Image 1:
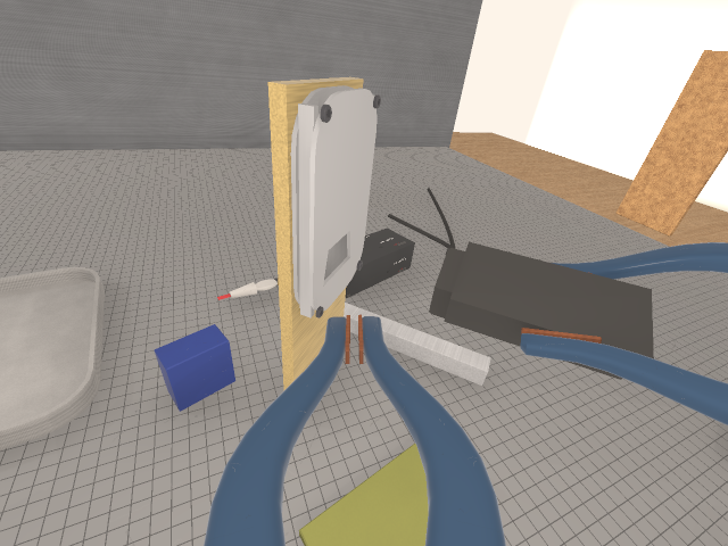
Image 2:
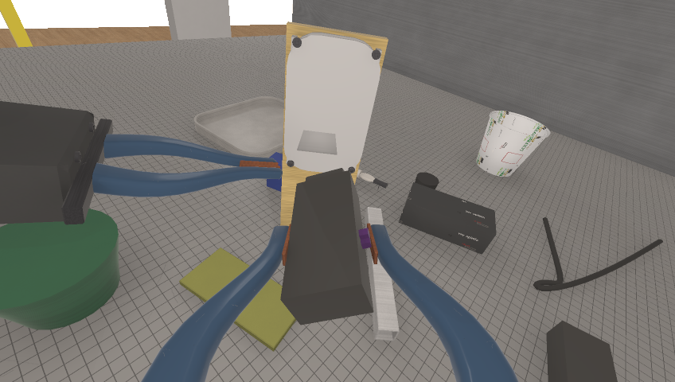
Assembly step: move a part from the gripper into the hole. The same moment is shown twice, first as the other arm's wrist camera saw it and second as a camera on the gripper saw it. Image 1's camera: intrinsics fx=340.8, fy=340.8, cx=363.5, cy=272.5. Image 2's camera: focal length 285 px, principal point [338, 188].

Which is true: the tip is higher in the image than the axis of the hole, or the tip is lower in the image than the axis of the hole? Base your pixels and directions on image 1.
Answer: Higher
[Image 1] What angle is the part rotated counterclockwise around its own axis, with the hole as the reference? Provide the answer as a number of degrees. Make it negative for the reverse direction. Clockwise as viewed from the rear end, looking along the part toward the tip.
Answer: 25
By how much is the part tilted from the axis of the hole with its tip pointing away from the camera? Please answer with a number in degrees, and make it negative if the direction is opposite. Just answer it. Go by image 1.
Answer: 0
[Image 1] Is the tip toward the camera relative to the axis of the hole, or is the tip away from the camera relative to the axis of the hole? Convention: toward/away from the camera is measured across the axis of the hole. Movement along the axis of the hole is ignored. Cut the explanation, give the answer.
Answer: Away
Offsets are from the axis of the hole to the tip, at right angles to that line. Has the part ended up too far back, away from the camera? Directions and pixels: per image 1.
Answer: Yes
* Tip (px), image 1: [439, 276]
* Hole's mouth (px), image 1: [338, 255]
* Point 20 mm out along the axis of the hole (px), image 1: [378, 267]
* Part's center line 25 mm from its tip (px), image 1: [496, 293]
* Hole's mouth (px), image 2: [318, 142]
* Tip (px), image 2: [328, 182]
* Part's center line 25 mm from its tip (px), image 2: [328, 211]
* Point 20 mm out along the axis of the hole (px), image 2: [317, 157]
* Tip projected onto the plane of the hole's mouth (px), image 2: [328, 143]
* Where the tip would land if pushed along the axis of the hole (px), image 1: [345, 249]
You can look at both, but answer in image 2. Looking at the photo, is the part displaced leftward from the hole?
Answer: No
